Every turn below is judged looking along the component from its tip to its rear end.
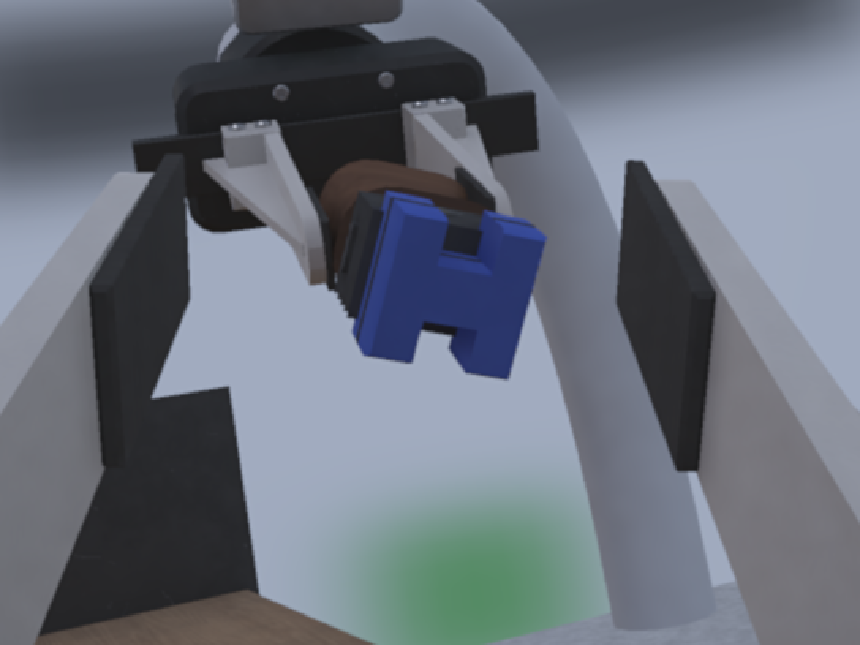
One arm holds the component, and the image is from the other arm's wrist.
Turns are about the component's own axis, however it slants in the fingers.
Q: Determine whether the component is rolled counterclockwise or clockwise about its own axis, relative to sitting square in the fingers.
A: clockwise
